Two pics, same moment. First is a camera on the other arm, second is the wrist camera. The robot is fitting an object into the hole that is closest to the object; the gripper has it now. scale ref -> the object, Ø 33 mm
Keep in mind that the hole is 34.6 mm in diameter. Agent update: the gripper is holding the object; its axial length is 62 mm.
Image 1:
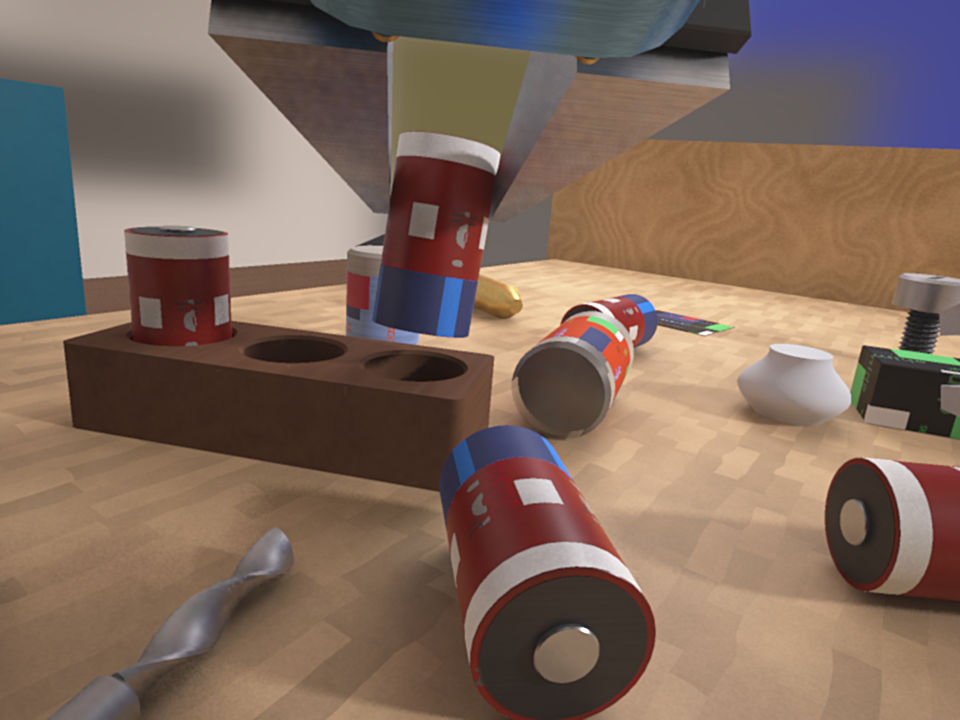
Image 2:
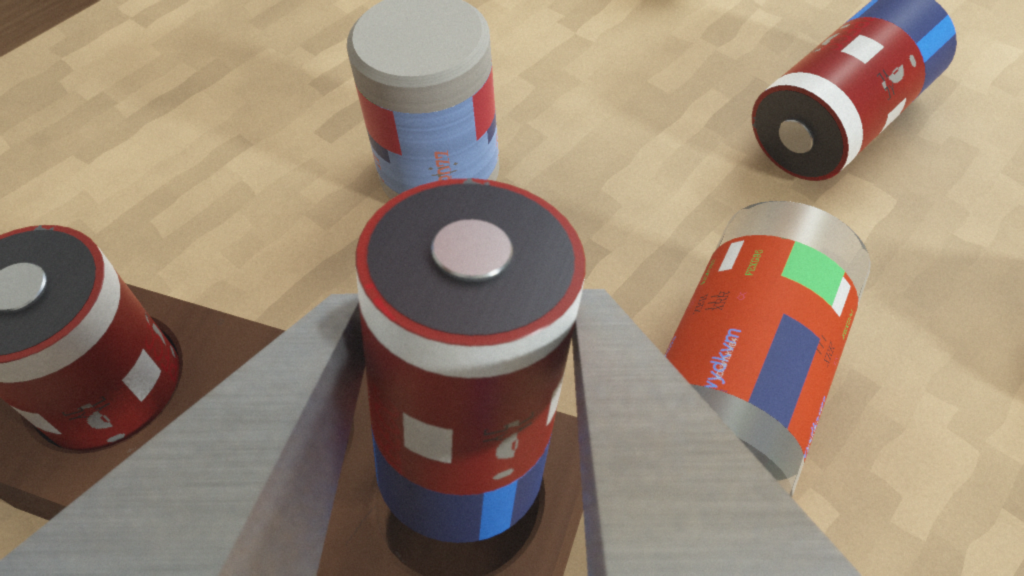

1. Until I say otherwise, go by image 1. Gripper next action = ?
Tilt the object's top 6 degrees left and 7 degrees towards the camera, pivoting on its bottom. Move the object 1.6 mm left and 1.9 mm towards the camera. Then push it straight in.

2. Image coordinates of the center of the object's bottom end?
(420,328)

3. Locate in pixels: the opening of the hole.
(414,364)

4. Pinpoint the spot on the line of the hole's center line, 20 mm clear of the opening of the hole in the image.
(417,307)

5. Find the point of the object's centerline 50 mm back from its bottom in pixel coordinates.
(444,179)

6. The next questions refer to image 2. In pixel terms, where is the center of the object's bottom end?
(459,464)

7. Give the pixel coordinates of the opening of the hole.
(456,495)

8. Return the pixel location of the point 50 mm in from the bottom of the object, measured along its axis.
(469,302)

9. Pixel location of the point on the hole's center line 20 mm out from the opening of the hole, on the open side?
(447,457)

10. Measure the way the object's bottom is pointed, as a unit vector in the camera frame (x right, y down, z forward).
[-0.08, 0.65, 0.75]

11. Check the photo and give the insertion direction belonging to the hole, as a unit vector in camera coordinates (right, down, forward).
[0.03, 0.56, 0.83]

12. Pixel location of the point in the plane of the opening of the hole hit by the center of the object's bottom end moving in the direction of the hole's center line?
(465,486)

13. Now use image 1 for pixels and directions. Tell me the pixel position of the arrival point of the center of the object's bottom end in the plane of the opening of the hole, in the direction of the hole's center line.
(418,363)
